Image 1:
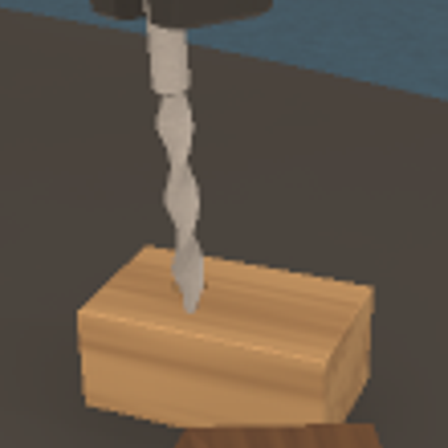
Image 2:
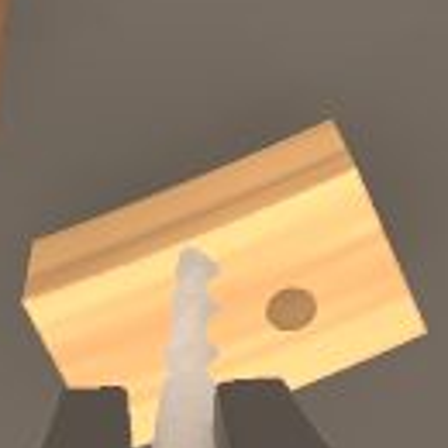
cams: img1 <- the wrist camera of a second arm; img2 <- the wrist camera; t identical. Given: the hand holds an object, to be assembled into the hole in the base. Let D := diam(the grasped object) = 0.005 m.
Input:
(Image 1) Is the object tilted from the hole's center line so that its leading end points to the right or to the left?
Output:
Right
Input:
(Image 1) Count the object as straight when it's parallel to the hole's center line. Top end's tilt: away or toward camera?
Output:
toward
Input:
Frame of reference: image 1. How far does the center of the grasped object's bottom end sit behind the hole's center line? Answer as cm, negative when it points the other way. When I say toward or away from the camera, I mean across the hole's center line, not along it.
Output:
-1.5
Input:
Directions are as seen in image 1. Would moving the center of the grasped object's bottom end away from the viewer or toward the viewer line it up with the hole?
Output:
Away
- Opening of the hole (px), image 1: x=188, y=286
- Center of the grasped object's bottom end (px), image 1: x=191, y=303
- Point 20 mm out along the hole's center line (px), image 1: x=184, y=177
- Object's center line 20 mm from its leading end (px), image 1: x=181, y=195
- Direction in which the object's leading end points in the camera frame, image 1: [0.05, 0.77, 0.63]
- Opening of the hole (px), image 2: x=291, y=309
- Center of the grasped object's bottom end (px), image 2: x=199, y=262
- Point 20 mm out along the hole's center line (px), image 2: x=314, y=392
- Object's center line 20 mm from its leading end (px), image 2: x=194, y=322
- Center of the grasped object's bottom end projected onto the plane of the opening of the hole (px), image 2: x=196, y=243
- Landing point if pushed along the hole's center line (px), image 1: x=192, y=332
